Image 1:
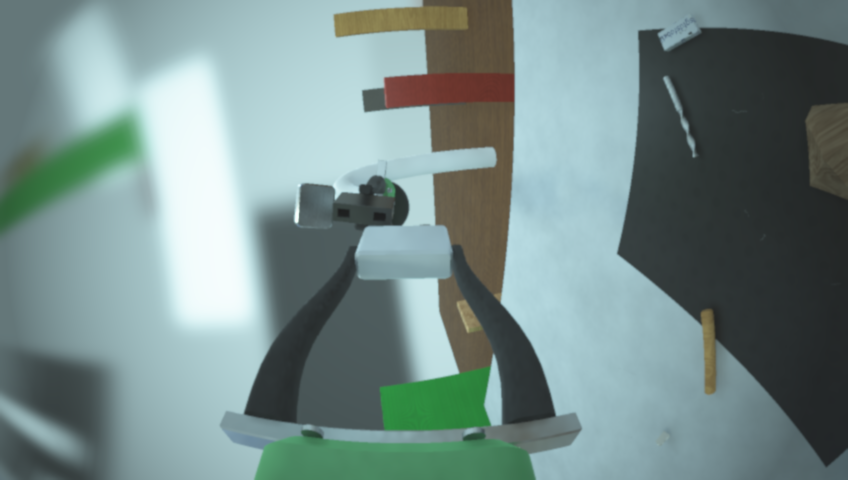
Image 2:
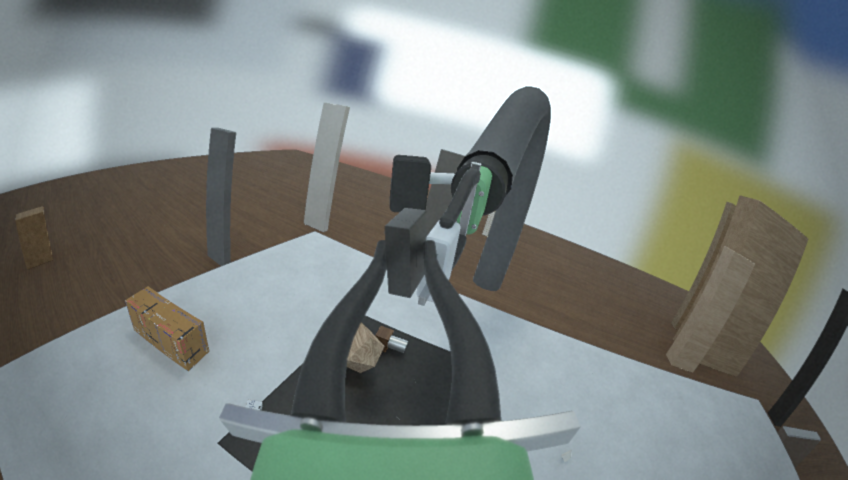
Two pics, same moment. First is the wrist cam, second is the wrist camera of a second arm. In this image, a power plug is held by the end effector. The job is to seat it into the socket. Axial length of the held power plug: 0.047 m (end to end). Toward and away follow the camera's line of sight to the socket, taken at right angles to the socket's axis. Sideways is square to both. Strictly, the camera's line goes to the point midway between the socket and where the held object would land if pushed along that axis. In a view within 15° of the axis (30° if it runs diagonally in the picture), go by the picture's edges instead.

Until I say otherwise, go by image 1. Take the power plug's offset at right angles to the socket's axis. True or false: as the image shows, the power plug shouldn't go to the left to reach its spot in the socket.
False

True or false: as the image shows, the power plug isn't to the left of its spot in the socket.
True

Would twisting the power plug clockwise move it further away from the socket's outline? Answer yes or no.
No
